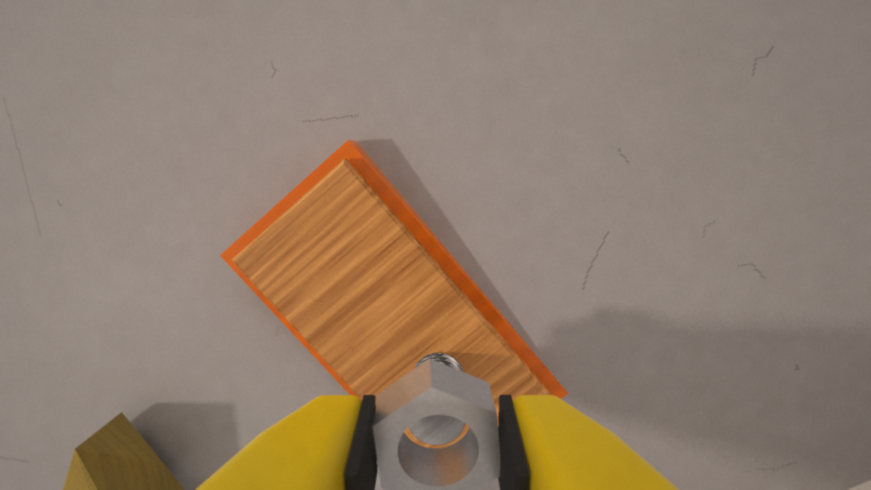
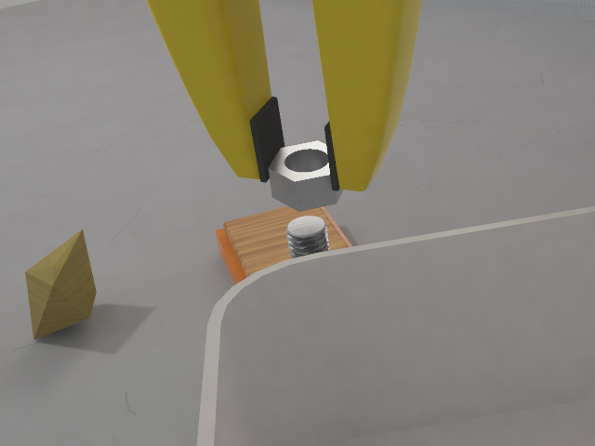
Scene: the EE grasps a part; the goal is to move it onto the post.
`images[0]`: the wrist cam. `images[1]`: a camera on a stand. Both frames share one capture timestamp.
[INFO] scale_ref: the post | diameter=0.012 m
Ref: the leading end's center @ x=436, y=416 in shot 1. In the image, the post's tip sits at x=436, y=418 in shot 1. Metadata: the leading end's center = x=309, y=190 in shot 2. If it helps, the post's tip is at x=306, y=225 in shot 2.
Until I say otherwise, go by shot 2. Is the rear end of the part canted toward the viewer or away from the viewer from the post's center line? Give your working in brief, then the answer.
If it were straight, the part would be seen about 62° from end-on
It's seen about 57° from end-on
Its rear end leans 62 - 57 = 5° toward the viewer, so its leading end points away from the viewer
=> Toward
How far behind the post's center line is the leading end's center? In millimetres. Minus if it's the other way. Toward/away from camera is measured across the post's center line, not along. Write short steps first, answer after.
Shot 2: leading end at x=309, y=190, post at x=306, y=225
Shot 1: leading end at x=436, y=416, post at x=436, y=418
Let g be the gap along the axis, d the offset away from shot 2's camera, and s the offset to the right in shot 2
s ≈ 2.4 mm
In shot 2 it looks 9.8 mm out along the axis: 0.86 g + 0.51 d = 9.8
In shot 1 it looks -0.4 mm out along the axis: 0.46 g - 0.77 d - 0.44 s = -0.4
Solving: g = 8.8 mm, d = 4.4 mm
=> 4.4
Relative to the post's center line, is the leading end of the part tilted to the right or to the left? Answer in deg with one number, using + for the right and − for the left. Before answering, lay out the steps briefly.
Leading end at x=309, y=190
10 mm back along its center line: x=306, y=161
If it were straight, that would be at x=305, y=159
The difference has a component of 0.7 px to the right
At about 3.55 px/mm, that's 0.7 / 3.55 = 0.2 mm
Its rear end leans asin(0.2 / 10) = 1° that way, so its leading end points to the left
=> -1
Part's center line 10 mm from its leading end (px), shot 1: x=438, y=450
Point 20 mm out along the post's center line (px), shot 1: x=433, y=479
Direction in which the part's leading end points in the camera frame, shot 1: [-0.04, -0.24, 0.97]
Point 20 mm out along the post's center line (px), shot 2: x=297, y=163
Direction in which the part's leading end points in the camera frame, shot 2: [0.10, 0.81, 0.58]
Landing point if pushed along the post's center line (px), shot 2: x=313, y=216
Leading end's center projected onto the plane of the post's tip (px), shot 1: x=437, y=394
